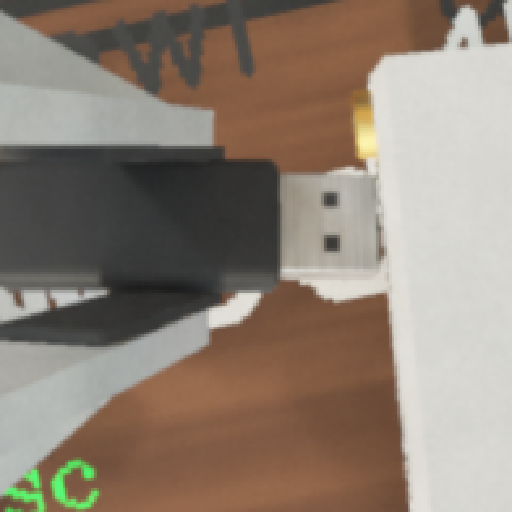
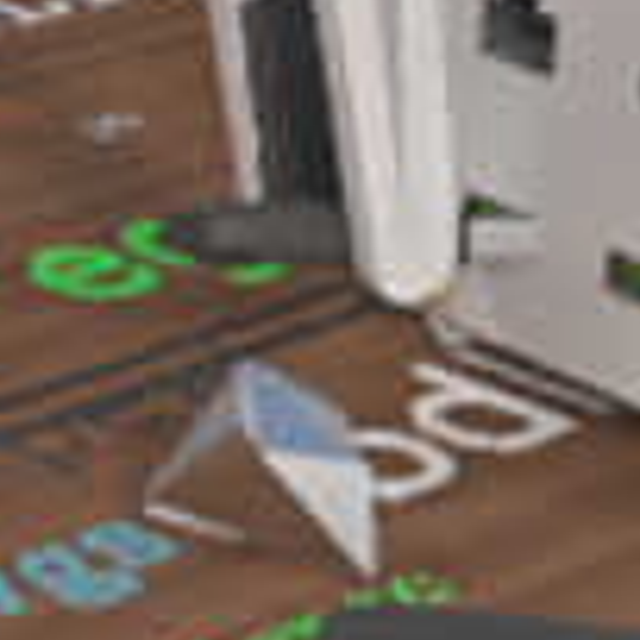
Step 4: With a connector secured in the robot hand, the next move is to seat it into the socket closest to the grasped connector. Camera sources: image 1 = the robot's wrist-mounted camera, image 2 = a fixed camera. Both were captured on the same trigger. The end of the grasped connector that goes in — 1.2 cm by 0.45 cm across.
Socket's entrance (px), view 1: (380, 208)
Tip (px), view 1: (375, 226)
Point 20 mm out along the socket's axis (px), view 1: (215, 224)
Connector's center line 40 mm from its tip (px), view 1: (37, 223)
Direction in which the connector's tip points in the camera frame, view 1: [0.99, 0.02, 0.13]
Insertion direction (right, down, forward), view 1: [0.99, -0.10, -0.04]
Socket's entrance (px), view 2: (500, 225)
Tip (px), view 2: (507, 239)
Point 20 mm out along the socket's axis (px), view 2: (382, 255)
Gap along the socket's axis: 1 mm
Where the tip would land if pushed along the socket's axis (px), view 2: (512, 238)
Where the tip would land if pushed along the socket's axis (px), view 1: (382, 226)
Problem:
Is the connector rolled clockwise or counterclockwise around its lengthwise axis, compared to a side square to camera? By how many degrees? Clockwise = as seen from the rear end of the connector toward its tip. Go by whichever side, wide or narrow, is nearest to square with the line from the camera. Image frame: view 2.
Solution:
Counterclockwise, 1°
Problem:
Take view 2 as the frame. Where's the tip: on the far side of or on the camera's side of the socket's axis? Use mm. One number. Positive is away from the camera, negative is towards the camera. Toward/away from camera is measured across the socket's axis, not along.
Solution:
-1
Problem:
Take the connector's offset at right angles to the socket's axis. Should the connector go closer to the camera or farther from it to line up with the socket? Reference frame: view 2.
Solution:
Farther
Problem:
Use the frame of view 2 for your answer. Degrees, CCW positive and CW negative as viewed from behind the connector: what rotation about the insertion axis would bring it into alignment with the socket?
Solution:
-18°
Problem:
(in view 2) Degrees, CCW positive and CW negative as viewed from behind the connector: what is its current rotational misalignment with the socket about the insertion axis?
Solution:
18°
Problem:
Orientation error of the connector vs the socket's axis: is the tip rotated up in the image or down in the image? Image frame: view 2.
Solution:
Down
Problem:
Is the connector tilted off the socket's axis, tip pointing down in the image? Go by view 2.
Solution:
Yes
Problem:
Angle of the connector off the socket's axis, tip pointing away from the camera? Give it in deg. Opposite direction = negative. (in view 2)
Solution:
-1
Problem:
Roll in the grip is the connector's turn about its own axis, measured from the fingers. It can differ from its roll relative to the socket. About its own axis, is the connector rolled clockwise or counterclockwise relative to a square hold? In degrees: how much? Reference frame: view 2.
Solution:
Counterclockwise, 18°
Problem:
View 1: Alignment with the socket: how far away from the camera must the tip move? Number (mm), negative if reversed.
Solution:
-1
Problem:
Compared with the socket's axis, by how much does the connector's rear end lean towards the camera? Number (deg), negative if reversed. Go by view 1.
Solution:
11
